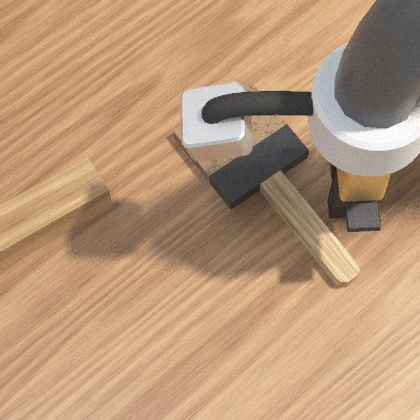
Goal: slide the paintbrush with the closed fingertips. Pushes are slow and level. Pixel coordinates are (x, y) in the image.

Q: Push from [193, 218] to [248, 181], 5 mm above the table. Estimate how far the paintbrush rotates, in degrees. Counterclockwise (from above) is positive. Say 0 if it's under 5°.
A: 0
